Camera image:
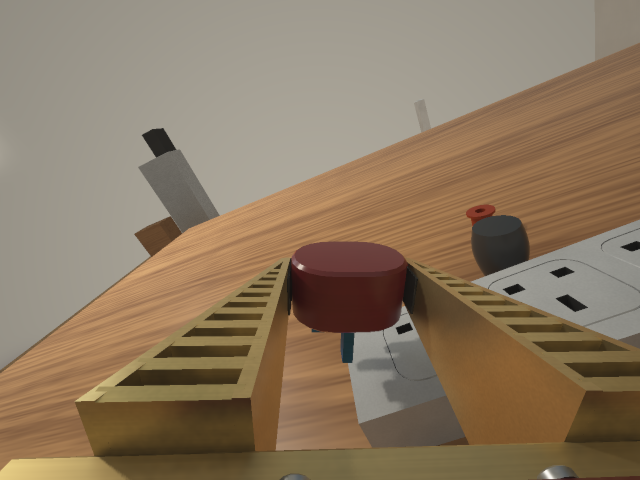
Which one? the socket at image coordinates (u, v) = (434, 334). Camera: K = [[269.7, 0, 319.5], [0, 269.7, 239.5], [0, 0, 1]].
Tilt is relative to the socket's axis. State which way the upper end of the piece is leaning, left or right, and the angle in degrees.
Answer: Right, 24.0 degrees
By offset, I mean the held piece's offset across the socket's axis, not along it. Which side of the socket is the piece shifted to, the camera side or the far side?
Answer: The camera side, 2.6 mm.
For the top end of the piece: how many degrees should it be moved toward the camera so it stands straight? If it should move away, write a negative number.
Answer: +3.9°
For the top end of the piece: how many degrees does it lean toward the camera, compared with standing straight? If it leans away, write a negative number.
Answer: -3.9°
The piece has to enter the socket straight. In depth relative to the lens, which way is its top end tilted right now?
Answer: Away from the lens
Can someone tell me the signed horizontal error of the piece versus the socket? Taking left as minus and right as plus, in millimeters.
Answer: -38.5 mm
